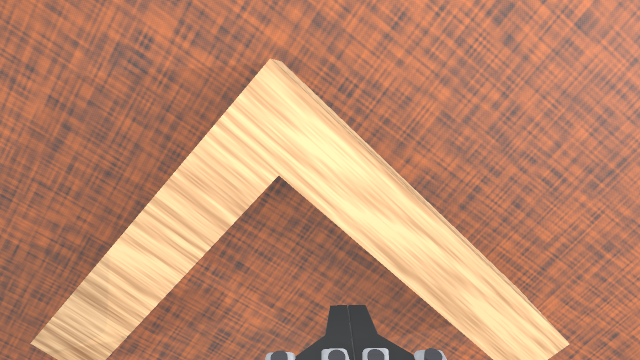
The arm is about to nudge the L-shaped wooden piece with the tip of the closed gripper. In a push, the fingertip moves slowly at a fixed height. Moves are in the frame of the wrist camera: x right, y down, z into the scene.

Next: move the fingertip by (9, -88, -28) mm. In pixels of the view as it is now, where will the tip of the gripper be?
(393, 18)

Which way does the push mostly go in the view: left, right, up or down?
up

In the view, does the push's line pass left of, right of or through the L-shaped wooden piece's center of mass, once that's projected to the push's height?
Right of it

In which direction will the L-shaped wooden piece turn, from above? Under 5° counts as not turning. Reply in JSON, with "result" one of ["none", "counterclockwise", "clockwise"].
{"result": "counterclockwise"}

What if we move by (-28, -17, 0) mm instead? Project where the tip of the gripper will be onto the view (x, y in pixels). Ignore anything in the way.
(263, 271)
